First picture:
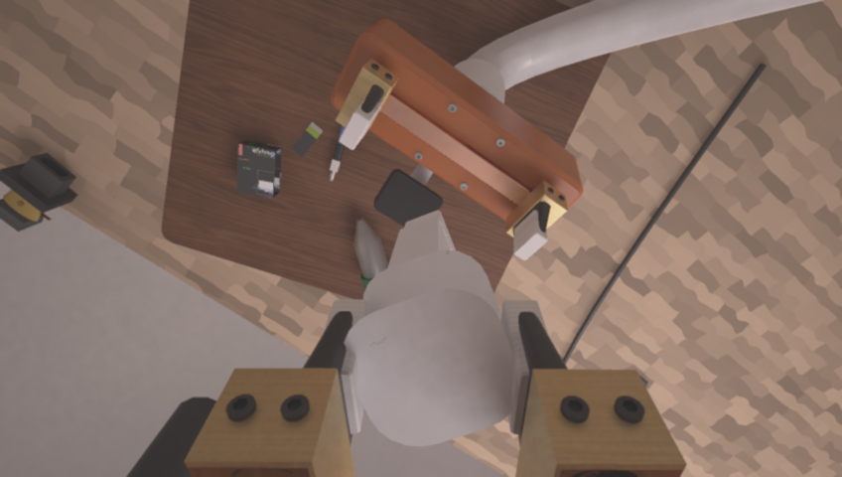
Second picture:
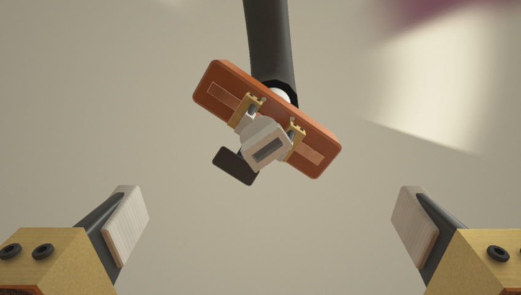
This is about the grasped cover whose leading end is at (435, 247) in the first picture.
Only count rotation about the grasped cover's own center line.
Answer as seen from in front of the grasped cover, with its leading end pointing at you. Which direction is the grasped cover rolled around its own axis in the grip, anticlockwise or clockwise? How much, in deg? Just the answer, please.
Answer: clockwise, 21.2°
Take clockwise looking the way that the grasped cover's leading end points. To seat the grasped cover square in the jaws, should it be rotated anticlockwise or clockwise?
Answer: clockwise
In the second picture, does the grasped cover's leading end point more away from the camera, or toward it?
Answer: toward
